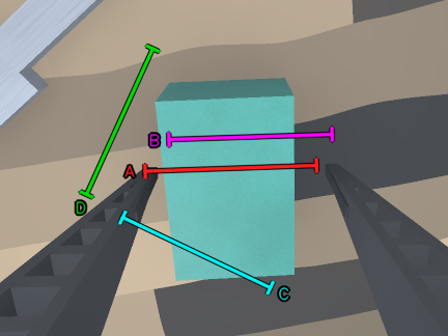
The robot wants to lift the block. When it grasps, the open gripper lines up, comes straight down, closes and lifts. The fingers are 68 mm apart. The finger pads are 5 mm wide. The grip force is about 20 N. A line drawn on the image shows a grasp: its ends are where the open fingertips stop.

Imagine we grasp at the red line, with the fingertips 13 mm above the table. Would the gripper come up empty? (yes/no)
no
